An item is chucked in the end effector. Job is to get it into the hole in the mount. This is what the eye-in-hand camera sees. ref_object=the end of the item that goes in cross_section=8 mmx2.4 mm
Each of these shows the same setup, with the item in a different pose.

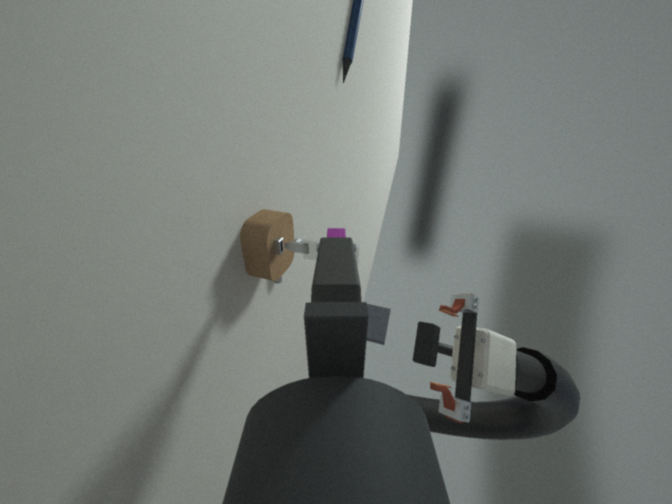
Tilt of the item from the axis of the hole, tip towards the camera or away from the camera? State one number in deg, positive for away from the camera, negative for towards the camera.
+1

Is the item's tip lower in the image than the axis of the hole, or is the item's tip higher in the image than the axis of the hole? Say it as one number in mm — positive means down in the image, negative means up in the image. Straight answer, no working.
-1.2

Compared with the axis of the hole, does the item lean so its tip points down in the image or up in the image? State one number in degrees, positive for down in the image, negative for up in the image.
+1

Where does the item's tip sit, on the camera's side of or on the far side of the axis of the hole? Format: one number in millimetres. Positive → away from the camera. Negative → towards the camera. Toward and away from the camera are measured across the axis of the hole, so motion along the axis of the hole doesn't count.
+1.8

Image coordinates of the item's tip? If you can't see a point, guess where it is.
[284, 245]

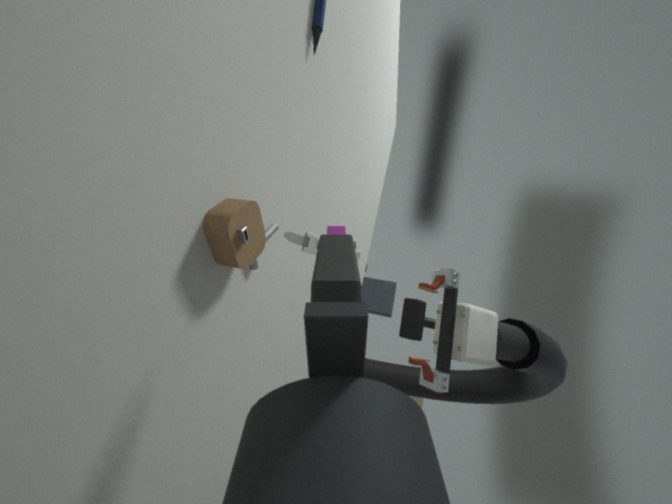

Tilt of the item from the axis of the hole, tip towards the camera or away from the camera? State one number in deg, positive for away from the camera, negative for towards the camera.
-10

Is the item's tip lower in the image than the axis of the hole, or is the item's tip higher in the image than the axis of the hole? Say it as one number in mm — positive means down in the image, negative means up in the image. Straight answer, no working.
-4.9

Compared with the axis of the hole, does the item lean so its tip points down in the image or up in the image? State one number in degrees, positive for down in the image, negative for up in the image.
-12

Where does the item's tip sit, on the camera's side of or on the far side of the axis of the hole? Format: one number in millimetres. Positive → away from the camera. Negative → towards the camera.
+1.0

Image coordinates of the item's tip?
[284, 233]

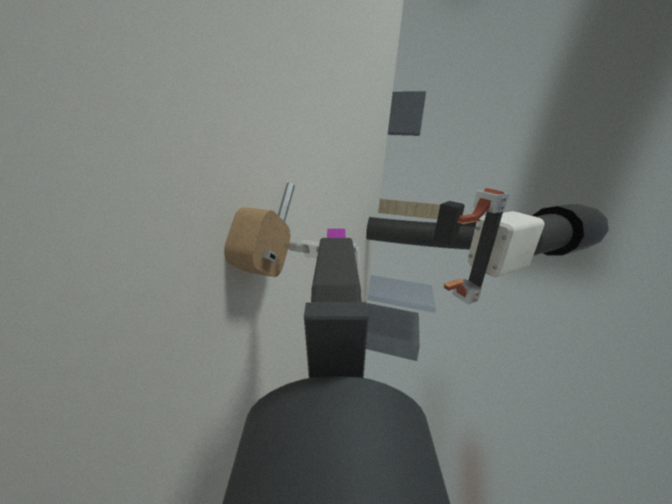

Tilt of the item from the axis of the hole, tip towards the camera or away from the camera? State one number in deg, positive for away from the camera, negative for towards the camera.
0

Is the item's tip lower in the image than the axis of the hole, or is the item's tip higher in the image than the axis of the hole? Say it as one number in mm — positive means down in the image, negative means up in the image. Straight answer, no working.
-8.8

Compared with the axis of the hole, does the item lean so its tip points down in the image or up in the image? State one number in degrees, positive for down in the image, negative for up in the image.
0

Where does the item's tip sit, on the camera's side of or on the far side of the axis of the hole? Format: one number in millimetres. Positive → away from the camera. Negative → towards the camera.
+13.3

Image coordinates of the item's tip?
[284, 245]

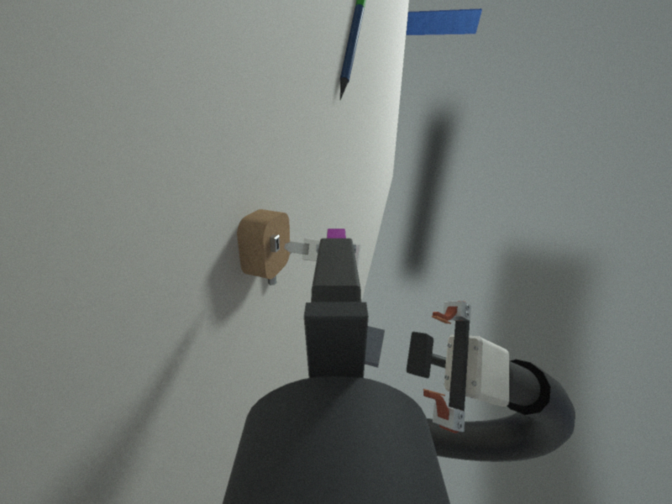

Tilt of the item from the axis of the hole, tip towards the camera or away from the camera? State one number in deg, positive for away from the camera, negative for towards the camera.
+1

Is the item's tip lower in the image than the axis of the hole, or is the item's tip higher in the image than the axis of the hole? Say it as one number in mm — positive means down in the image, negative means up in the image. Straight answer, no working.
+0.6

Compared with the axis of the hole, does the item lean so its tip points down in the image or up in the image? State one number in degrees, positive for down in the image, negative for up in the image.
+2

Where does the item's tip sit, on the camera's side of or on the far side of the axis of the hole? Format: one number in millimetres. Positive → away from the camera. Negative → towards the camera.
-1.2

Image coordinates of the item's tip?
[284, 246]

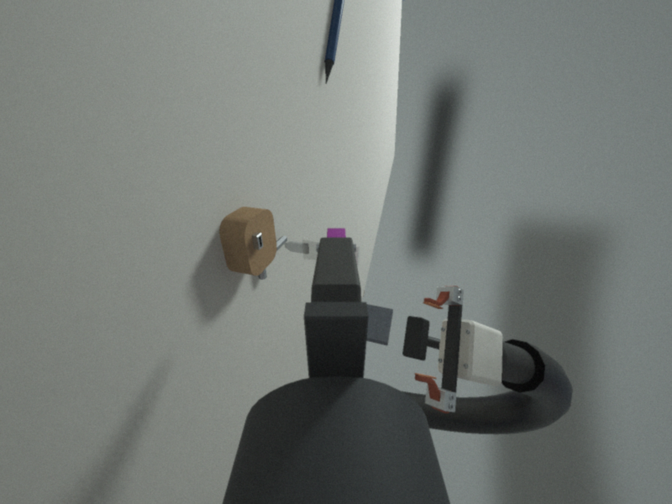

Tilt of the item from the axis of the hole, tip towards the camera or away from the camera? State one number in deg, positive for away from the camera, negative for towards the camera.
0

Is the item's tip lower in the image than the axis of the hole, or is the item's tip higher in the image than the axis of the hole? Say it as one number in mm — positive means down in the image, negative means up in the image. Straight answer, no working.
0.0

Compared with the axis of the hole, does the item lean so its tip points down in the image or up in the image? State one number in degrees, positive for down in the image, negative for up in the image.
0

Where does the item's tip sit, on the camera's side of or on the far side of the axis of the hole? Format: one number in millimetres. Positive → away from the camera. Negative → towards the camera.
0.0

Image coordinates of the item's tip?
[284, 245]

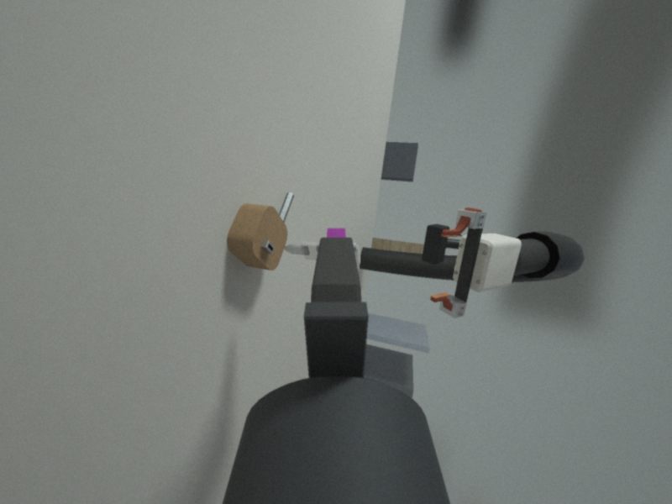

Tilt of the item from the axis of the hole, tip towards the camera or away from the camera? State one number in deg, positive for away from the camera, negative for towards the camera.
0

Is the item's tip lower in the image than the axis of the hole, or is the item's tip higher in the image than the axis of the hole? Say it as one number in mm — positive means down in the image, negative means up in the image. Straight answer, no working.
-0.7

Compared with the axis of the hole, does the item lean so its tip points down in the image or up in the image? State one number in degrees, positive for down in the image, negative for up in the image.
+4

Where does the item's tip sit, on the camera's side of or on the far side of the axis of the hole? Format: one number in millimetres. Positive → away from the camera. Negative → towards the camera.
-1.1

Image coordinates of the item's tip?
[284, 248]

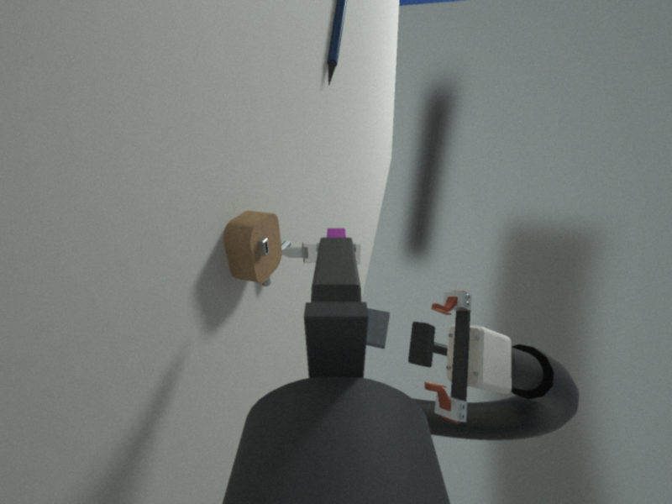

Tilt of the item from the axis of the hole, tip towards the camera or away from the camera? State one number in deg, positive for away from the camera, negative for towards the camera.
-8

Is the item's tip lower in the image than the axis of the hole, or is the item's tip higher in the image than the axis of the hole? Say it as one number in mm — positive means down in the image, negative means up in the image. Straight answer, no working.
+1.8

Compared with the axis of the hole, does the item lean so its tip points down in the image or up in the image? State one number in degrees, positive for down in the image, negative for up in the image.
+7

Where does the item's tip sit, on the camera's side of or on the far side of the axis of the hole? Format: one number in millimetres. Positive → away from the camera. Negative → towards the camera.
+1.0

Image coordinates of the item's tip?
[282, 252]

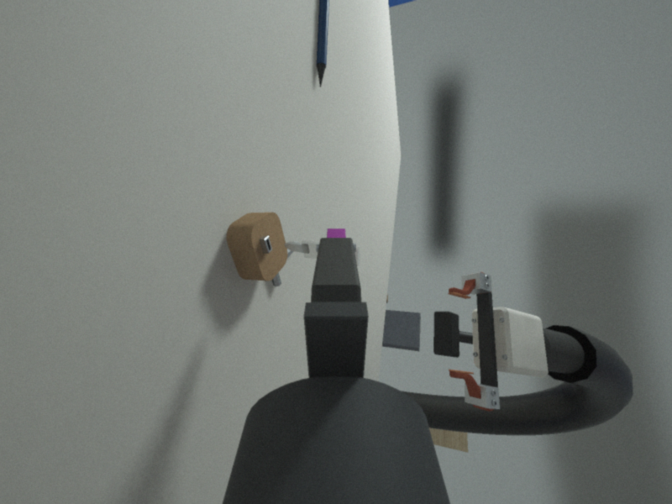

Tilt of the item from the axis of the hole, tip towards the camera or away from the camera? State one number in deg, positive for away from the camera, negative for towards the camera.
-4

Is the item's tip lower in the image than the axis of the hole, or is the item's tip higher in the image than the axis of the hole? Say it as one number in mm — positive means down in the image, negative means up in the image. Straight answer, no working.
+0.2

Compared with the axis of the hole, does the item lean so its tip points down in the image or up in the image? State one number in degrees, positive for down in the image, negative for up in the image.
-7

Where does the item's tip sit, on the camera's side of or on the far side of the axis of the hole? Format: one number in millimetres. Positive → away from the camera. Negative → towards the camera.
+3.5

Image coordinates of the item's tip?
[284, 245]
